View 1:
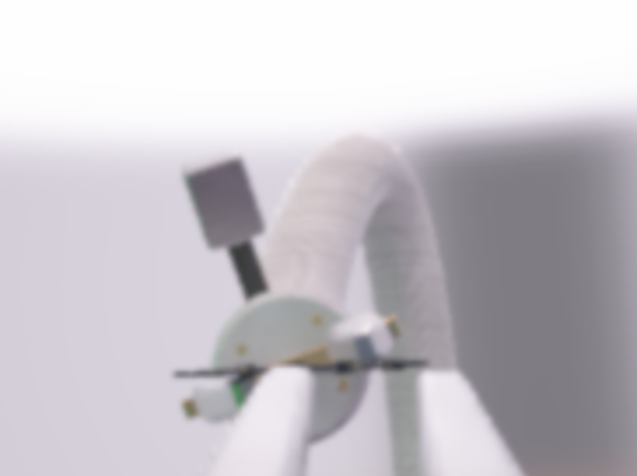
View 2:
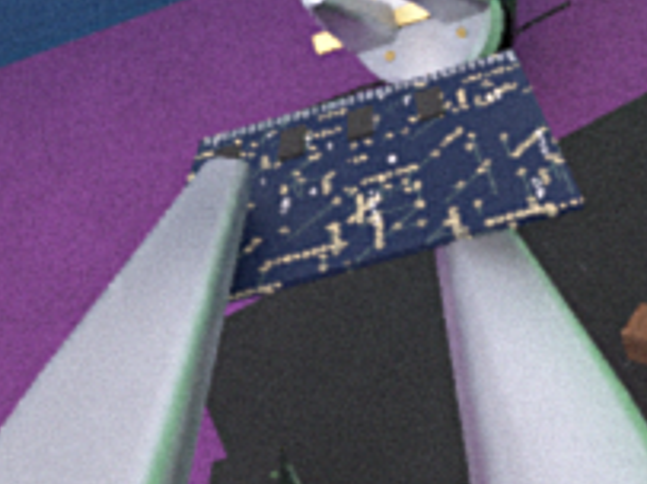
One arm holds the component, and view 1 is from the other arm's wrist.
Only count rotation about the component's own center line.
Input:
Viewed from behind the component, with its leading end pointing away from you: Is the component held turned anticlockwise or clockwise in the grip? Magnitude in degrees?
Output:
anticlockwise, 19 degrees
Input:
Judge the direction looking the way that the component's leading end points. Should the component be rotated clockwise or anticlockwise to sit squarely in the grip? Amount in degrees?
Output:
clockwise, 19 degrees
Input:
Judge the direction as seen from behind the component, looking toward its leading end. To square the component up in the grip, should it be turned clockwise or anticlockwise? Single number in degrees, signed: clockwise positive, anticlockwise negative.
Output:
19
